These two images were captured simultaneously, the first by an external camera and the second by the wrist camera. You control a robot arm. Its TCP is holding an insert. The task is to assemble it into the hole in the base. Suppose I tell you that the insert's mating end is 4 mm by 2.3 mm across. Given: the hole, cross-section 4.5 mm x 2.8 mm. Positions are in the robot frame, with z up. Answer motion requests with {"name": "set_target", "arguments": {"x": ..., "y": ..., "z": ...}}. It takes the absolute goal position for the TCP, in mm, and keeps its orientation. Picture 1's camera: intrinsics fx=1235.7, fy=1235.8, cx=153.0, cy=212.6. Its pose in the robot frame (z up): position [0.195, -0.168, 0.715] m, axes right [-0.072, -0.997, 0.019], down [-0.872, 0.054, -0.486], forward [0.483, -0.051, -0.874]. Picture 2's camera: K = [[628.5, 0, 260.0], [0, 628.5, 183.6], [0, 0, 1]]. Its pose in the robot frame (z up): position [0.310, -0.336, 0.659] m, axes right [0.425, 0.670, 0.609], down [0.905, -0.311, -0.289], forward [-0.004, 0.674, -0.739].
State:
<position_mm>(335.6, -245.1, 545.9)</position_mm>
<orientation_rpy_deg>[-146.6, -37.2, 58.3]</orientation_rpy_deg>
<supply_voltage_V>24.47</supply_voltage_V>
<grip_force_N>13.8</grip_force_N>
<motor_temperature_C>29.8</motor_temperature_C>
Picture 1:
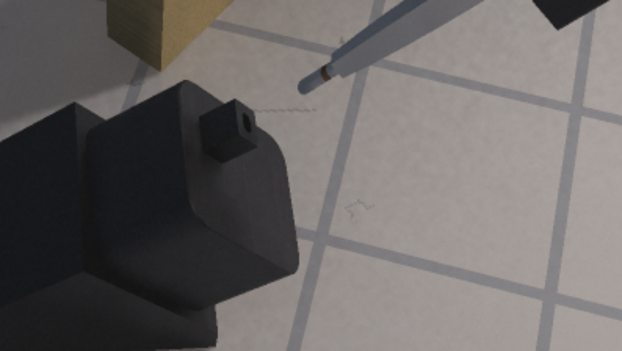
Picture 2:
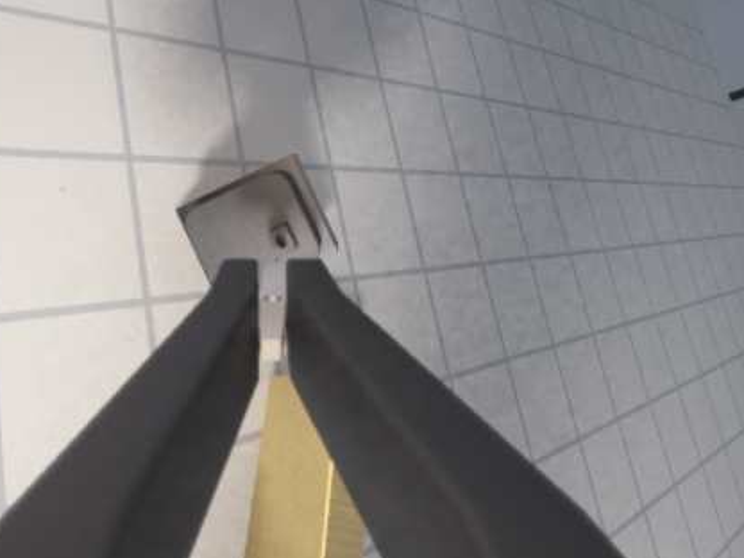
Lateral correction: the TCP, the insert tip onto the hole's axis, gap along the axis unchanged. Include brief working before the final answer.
Now at (335.6, -245.1, 545.9)
Move by (-3.7, 1.6, 1.9)
x: 335.6 - 3.7 = 331.9
y: -245.1 + 1.6 = -243.5
z: 545.9 + 1.9 = 547.8
=> {"name": "set_target", "arguments": {"x": 331.9, "y": -243.5, "z": 547.8}}
